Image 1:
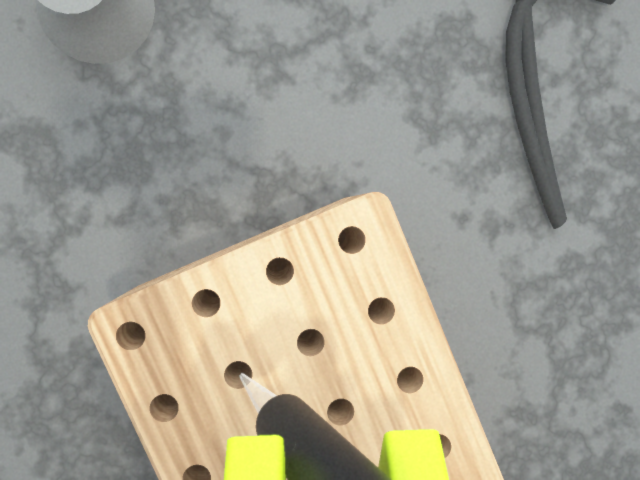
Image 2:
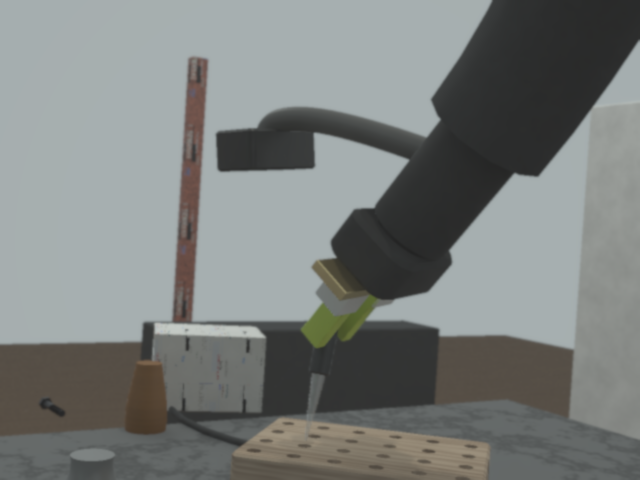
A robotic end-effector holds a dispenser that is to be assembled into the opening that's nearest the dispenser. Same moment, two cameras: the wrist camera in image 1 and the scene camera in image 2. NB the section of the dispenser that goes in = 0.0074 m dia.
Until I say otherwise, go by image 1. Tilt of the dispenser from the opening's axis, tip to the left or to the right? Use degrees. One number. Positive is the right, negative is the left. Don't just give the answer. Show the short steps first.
Tip at (242, 376)
50 mm back along its center line: (303, 445)
If it were straight, that would be at (232, 459)
The difference has a component of 70.1 px to the right
At about 5.5 px/mm, that's 70.1 / 5.5 = 12.7 mm
Its tail end leans asin(12.7 / 50) = 15° that way, so its tip points to the left
Answer: -15

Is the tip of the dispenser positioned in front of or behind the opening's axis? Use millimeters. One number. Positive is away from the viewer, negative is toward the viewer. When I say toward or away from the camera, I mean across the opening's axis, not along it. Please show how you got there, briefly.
Image 1: tip at (242, 376), opening at (238, 374)
Image 2: tip at (305, 440), opening at (304, 445)
Let g be the gap along the axis, d the offset away from image 1's camera, and s the offset to the right in image 1
s ≈ 1.1 mm
In image 1 it looks 0.2 mm out along the axis: 0.29 g + 0.96 d - 0.01 s = 0.2
In image 2 it looks 2.8 mm out along the axis: 0.97 g - 0.18 d + 0.19 s = 2.8
Solving: g = 2.6 mm, d = -0.6 mm
Answer: -0.6

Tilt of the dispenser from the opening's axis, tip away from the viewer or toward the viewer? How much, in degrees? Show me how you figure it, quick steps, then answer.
Tip at (242, 376)
50 mm back along its center line: (303, 445)
If it were straight, that would be at (232, 459)
The difference has a component of 16.2 px toward the viewer
At about 5.43 px/mm, that's 16.2 / 5.43 = 3.0 mm
Its tail end leans asin(3.0 / 50) = 3° that way, so its tip points away from the viewer
Answer: 3° away

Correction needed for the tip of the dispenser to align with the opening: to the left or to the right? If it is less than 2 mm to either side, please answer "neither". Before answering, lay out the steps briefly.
Tip at (242, 376), opening at (238, 374)
Gap along the axis ≈ 2.6 mm
Pushed straight in, it lands at (242, 373)
Its miss has a component of 3.8 px to the right
Scale that way ≈ 3.65 px/mm
Offset = 3.8 / 3.65 = 1.0 mm
Answer: neither
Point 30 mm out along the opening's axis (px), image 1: (232, 415)
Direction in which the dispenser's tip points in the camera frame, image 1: [-0.36, -0.02, 0.93]
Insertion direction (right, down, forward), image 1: [-0.11, -0.05, 0.99]
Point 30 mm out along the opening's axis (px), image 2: (308, 391)
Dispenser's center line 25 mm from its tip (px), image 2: (314, 395)
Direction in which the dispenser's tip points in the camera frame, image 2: [-0.20, 0.96, -0.21]
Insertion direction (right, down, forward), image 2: [-0.06, 1.00, 0.02]
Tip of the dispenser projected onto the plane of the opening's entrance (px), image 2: (305, 445)
